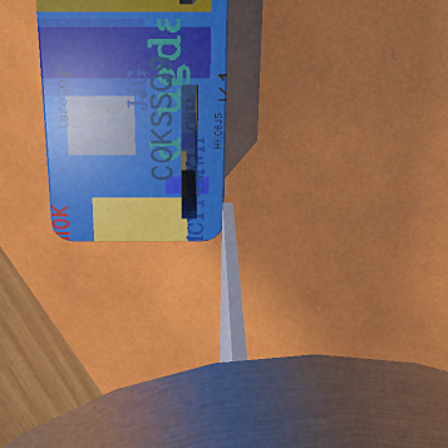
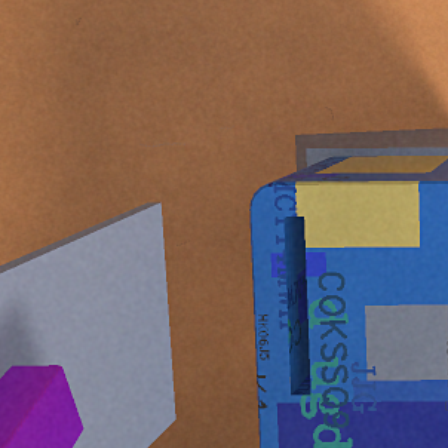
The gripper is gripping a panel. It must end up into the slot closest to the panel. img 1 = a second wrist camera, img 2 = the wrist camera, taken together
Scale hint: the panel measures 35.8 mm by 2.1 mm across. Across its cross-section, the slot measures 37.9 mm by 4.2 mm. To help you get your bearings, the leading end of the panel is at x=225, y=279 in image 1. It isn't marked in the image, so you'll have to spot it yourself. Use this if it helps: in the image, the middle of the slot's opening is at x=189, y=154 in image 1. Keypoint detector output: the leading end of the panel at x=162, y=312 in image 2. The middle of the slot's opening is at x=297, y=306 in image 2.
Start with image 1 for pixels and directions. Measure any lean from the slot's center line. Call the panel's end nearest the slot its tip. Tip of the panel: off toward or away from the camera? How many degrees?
Away, 2°
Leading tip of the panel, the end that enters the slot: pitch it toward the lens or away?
Toward the lens
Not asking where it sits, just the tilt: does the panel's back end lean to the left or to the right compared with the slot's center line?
Left
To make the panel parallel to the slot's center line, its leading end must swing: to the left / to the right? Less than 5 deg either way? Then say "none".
none
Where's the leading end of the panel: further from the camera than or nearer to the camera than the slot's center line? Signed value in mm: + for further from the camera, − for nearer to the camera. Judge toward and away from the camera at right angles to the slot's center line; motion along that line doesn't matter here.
12
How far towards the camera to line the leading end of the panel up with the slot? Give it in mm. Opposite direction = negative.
12
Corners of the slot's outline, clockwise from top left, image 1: x=181, y=84, x=198, y=84, x=197, y=219, x=181, y=219
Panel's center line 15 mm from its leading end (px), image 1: x=228, y=321
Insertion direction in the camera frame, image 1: [0.00, -0.34, 0.94]
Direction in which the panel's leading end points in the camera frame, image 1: [0.03, -0.31, 0.95]
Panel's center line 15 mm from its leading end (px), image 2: x=111, y=348
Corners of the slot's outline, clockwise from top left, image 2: x=283, y=216, x=304, y=216, x=311, y=395, x=290, y=395
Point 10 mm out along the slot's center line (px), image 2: x=279, y=322
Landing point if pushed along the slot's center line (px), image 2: x=259, y=252
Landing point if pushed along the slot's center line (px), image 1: x=216, y=194
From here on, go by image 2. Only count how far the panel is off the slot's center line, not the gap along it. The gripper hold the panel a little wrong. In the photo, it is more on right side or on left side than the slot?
Left side
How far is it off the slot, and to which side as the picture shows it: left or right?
7 mm to the left
